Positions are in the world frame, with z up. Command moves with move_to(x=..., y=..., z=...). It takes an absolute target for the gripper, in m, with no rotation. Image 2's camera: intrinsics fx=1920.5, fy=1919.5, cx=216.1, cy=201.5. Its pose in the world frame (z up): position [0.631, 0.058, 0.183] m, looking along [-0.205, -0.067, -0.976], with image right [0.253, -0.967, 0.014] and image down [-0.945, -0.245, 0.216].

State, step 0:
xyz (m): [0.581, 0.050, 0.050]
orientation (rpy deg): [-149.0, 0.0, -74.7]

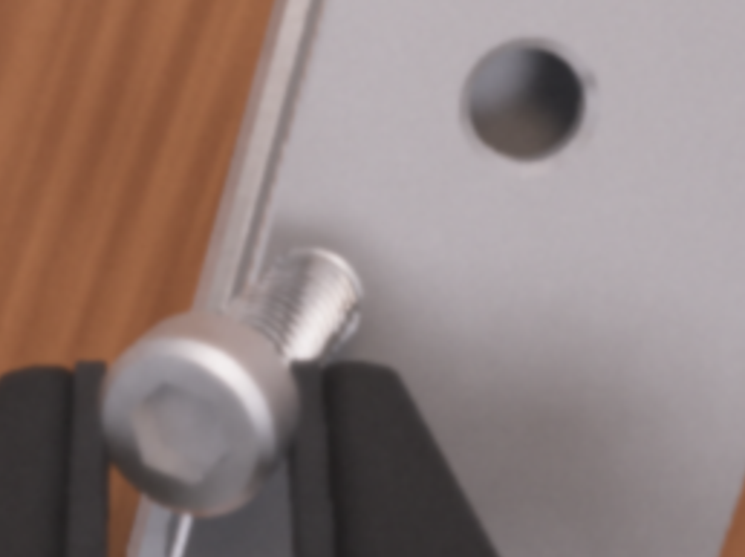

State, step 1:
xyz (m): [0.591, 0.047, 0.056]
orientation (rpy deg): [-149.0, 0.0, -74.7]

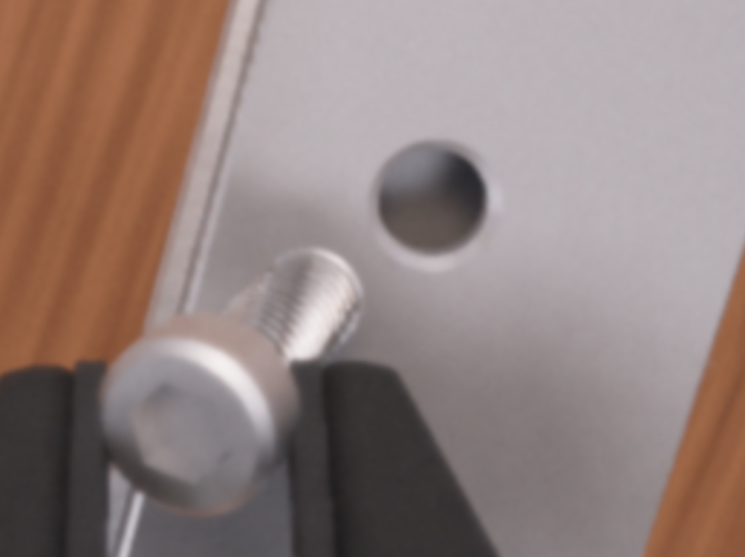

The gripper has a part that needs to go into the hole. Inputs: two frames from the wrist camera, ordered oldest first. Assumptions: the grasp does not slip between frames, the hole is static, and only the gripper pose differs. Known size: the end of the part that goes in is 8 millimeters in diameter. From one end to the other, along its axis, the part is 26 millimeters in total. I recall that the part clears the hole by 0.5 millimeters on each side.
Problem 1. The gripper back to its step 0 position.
move_to(x=0.581, y=0.050, z=0.050)

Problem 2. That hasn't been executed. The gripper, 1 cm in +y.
move_to(x=0.591, y=0.057, z=0.056)

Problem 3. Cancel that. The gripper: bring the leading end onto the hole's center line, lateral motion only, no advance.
move_to(x=0.598, y=0.039, z=0.056)
